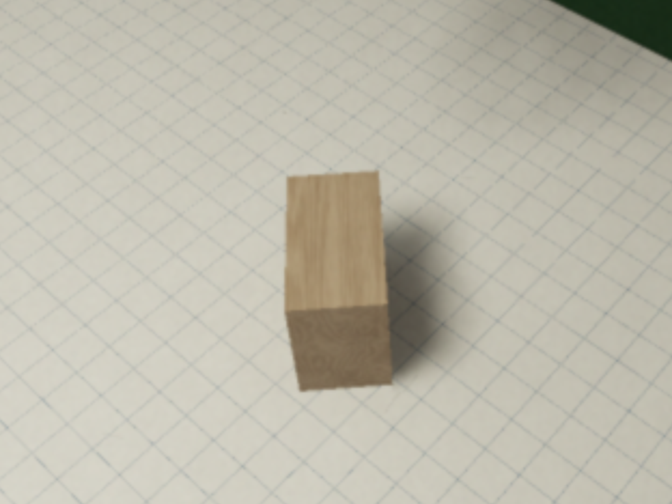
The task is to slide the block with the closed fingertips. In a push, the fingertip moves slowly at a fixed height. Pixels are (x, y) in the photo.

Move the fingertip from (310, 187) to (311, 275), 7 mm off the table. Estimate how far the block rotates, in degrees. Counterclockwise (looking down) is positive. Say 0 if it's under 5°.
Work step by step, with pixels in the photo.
In the photo, it goes mostly down.
The center of mass is at (339, 280). Projected to the push's height, it's at (343, 311).
The push's line passes left of the center of mass.
Pushing down, left of the center of mass, turns it counterclockwise.
Answer: 15
